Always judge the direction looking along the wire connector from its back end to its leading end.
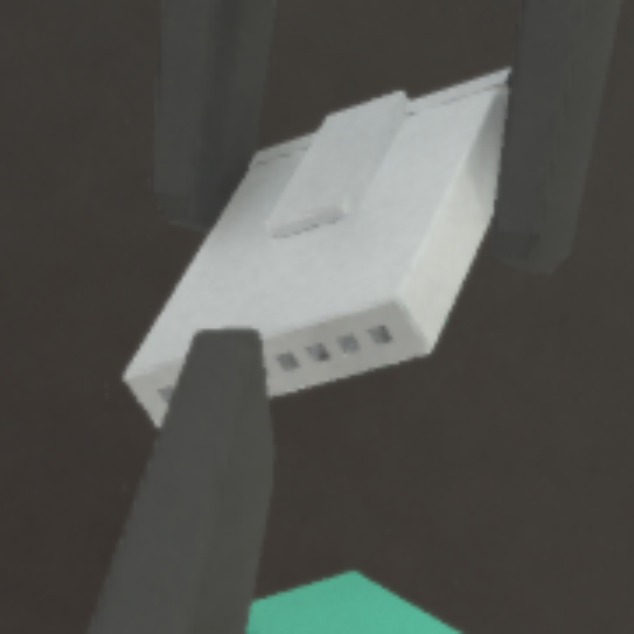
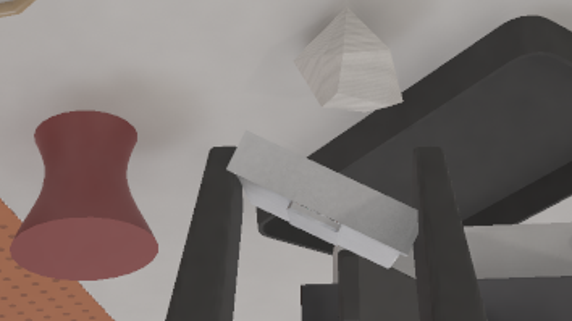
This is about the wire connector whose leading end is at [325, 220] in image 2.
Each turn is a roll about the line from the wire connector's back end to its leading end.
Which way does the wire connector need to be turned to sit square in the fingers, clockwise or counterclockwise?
Counterclockwise
